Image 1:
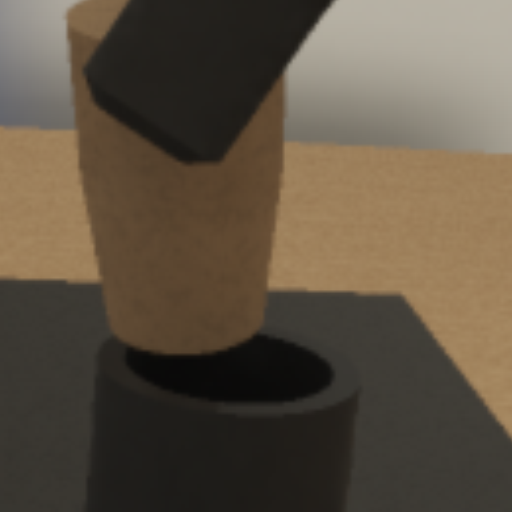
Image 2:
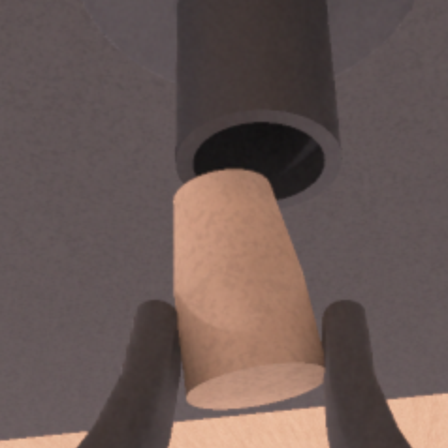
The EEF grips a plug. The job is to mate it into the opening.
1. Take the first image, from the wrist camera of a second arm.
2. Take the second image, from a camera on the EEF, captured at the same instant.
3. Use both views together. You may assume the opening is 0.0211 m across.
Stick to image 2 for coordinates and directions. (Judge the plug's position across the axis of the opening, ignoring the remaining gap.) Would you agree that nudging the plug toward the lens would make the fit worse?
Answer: No
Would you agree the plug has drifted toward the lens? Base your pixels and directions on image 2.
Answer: No
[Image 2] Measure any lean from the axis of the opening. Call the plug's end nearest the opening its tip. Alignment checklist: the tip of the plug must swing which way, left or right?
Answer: right
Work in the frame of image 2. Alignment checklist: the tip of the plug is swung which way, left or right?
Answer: left
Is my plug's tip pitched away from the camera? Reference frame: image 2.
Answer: No.
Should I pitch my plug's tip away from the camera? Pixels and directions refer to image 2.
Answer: Yes.
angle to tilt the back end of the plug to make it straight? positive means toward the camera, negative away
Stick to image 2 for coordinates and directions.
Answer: +6°
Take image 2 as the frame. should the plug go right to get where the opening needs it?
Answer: yes
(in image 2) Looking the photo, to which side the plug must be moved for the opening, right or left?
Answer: Right
